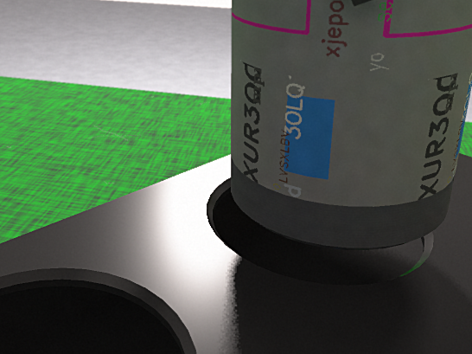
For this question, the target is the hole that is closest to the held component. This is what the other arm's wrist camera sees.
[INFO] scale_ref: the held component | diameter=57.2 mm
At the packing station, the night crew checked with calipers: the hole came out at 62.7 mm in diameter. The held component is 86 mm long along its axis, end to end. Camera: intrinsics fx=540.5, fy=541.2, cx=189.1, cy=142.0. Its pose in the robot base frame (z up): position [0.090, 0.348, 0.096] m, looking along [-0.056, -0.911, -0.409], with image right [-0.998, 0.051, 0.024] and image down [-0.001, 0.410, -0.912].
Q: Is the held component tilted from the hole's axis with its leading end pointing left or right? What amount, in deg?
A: right, 3°
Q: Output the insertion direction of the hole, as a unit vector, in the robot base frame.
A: [0.00, 0.00, -1.00]
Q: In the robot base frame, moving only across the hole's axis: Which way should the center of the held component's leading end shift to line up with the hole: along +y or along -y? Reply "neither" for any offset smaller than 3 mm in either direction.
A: -y
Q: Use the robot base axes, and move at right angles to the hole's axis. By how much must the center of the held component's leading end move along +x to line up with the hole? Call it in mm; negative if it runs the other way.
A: +0.8
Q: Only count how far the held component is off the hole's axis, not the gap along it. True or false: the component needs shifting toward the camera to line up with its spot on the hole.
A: False
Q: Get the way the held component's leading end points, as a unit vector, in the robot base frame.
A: [-0.05, 0.01, -1.00]
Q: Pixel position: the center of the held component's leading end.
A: [333, 194]
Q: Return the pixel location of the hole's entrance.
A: [315, 213]
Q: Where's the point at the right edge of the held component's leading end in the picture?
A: [437, 206]
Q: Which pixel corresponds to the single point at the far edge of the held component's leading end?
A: [338, 155]
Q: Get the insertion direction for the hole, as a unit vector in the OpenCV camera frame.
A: [-0.02, 0.91, 0.41]
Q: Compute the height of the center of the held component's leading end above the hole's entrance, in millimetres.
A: 12.8 mm
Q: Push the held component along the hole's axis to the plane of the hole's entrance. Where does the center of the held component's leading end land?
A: [327, 233]
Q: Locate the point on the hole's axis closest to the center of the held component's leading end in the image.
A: [320, 176]
